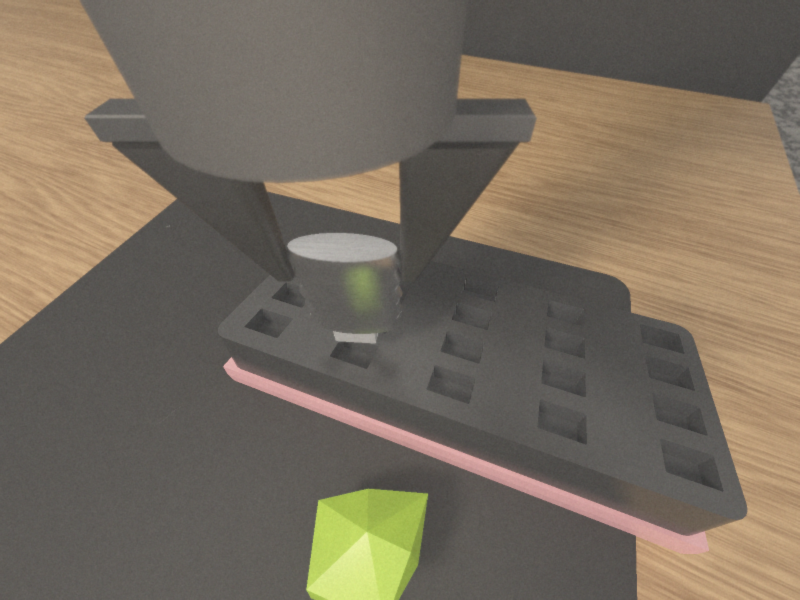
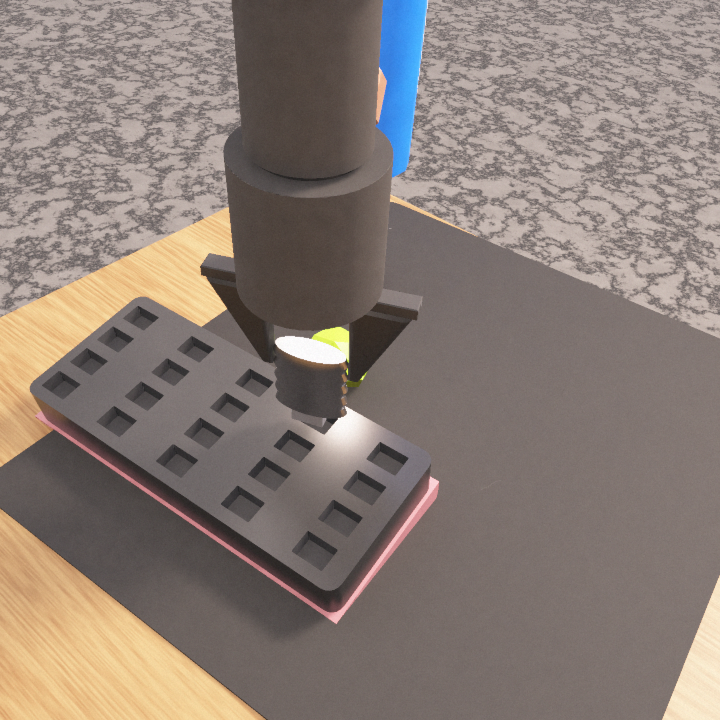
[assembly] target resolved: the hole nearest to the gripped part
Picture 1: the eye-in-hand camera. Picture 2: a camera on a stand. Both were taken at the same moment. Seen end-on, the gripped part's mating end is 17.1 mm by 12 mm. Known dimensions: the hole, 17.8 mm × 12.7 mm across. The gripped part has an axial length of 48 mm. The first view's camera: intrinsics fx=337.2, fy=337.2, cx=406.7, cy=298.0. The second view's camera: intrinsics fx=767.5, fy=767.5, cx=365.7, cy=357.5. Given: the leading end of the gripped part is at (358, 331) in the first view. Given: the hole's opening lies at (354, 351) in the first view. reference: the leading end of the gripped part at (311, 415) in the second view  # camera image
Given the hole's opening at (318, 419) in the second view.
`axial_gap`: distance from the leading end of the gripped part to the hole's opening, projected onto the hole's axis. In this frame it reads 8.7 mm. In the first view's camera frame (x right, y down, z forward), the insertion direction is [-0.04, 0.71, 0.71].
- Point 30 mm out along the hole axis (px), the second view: (313, 383)
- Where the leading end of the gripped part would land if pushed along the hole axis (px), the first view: (359, 343)
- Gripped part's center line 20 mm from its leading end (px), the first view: (352, 301)
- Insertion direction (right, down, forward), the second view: [0.02, 0.65, 0.76]
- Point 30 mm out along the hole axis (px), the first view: (349, 303)
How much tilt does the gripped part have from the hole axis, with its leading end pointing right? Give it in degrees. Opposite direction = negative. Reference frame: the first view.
3
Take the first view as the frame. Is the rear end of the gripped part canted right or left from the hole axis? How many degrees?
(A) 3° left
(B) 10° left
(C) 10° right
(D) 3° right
A
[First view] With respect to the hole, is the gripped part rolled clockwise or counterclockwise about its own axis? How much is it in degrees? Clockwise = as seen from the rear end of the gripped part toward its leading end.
16° counterclockwise
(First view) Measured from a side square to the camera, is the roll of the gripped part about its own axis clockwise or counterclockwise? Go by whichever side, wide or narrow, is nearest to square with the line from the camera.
Clockwise
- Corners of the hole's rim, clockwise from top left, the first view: (343, 334), (378, 346), (366, 369), (329, 356)
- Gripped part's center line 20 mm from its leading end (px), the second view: (310, 389)
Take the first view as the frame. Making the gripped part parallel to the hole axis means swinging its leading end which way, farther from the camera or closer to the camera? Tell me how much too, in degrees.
4° closer
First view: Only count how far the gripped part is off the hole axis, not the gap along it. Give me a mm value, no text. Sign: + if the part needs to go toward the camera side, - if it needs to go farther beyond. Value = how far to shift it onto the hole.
3.9
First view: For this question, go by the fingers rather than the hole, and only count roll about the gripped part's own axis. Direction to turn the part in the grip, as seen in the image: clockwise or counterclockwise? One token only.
counterclockwise
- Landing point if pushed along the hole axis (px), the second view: (312, 424)
